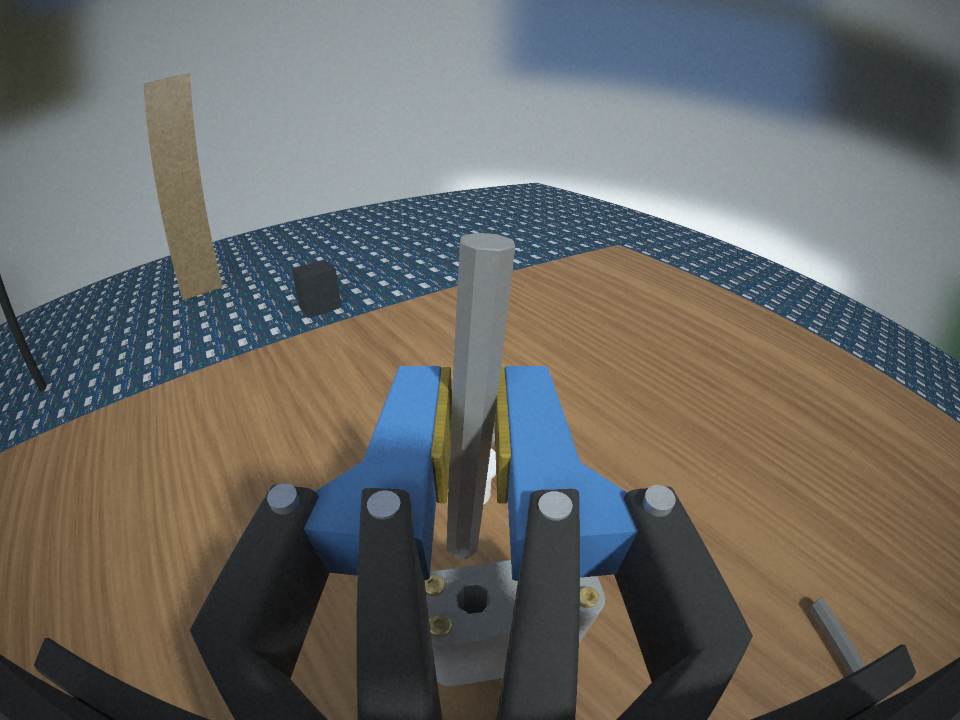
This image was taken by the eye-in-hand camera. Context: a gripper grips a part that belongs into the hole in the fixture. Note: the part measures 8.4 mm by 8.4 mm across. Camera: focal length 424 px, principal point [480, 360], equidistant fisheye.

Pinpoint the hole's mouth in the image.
[473, 598]
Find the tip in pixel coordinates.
[461, 546]
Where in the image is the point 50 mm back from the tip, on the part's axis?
[473, 408]
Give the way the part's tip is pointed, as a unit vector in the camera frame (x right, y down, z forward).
[-0.07, 0.84, 0.54]
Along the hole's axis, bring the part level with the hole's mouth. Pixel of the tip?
[462, 558]
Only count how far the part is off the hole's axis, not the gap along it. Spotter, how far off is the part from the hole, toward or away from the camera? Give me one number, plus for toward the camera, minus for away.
-13.3 mm
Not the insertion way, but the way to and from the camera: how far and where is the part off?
13.3 mm too far from the camera
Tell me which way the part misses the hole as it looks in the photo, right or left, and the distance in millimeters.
Left, 3.0 millimeters
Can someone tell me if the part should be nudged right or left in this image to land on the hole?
It should be nudged right.
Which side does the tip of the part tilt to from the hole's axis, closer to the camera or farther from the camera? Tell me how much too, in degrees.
closer, 1 degree
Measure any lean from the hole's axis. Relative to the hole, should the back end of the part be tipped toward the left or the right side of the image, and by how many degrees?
Toward the left side, 3 degrees
